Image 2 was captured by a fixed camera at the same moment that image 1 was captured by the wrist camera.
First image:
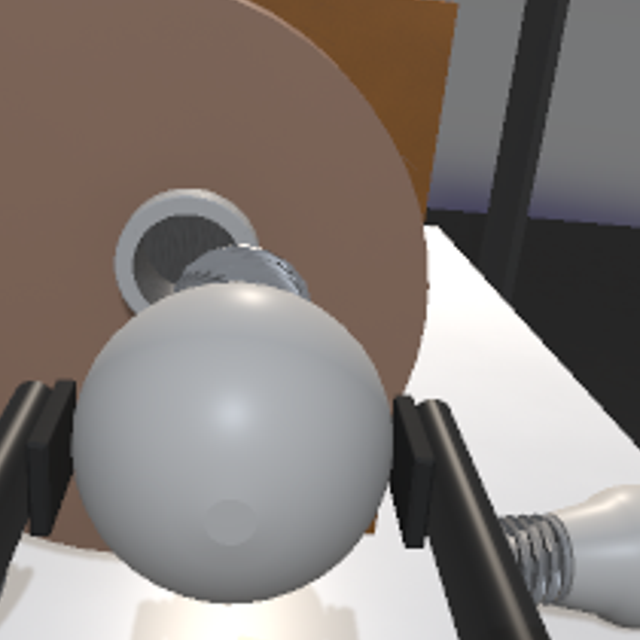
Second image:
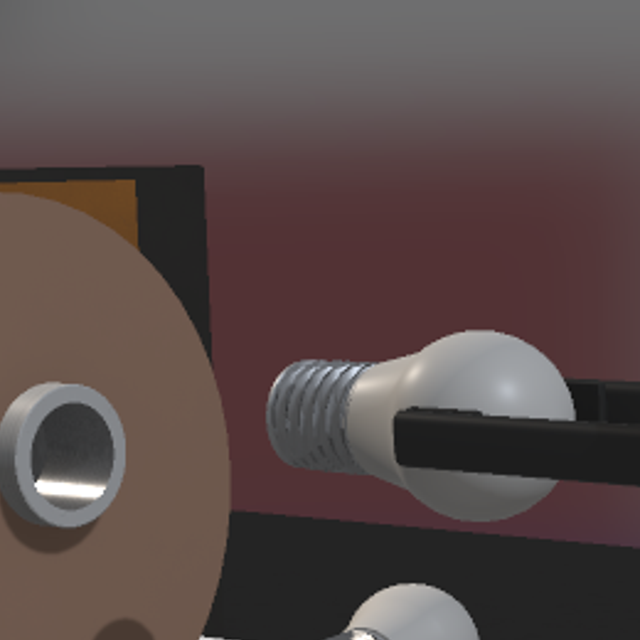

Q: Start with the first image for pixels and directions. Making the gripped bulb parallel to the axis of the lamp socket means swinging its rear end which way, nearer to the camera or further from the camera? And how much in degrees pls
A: 0.0°
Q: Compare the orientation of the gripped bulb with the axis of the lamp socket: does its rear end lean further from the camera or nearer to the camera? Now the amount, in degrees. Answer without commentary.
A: 0.0°
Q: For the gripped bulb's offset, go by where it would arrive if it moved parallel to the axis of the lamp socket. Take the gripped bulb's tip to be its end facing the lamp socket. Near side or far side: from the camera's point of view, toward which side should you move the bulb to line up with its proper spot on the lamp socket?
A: Far side
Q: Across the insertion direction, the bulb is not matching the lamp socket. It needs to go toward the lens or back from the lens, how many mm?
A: Back from the lens, 13 mm.
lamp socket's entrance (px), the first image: (188, 268)
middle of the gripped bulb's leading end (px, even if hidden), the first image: (240, 311)
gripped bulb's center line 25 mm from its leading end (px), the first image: (238, 362)
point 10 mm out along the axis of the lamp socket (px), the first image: (185, 280)
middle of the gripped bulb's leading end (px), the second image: (301, 414)
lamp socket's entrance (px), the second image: (73, 456)
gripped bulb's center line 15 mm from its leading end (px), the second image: (349, 417)
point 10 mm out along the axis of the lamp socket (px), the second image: (100, 459)
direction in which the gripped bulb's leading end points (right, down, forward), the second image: [-0.77, -0.08, 0.63]
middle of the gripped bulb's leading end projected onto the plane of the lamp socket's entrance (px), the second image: (109, 401)
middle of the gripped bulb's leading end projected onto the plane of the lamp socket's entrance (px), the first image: (244, 223)
